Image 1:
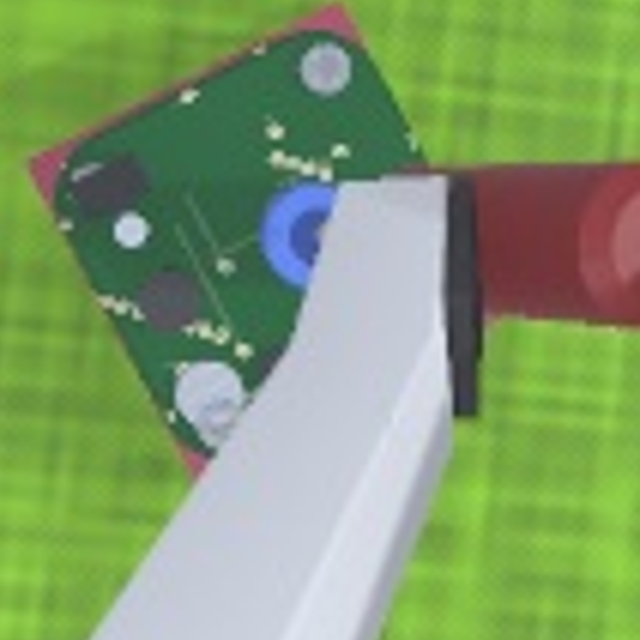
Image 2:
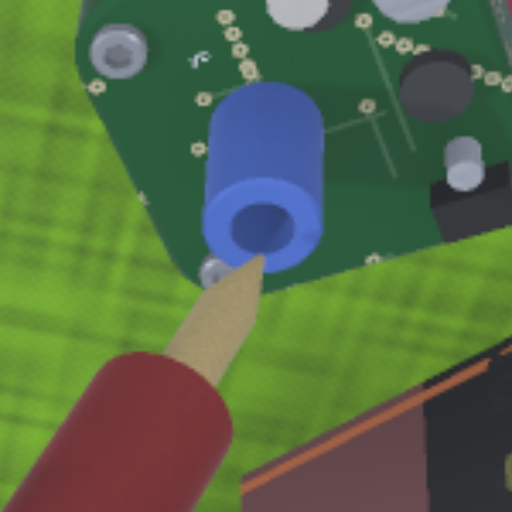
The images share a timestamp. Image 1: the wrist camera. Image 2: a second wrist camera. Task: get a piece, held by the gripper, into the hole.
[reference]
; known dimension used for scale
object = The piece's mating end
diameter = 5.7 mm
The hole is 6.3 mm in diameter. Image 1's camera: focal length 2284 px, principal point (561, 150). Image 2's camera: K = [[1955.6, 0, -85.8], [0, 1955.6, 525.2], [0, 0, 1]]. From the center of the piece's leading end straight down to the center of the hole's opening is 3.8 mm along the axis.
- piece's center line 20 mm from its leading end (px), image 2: (180, 383)
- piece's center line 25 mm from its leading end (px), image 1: (422, 236)
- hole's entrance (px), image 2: (262, 229)
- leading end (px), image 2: (260, 257)
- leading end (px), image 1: (320, 233)
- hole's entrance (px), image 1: (318, 236)
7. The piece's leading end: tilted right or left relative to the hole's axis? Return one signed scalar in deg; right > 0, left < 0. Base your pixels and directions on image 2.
20
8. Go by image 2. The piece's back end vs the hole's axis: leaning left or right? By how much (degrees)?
20° left
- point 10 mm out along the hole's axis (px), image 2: (259, 294)
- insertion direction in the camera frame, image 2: [0.14, -0.72, 0.68]
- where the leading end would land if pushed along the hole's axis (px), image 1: (318, 231)
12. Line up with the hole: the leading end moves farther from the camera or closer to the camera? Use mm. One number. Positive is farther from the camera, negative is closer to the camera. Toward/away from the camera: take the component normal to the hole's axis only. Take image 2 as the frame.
-1
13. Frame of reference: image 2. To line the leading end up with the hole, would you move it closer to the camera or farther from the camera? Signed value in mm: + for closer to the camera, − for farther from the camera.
1
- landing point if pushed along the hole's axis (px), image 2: (261, 233)
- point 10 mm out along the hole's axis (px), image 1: (323, 240)
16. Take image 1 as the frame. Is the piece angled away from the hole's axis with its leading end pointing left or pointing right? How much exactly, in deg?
20° left
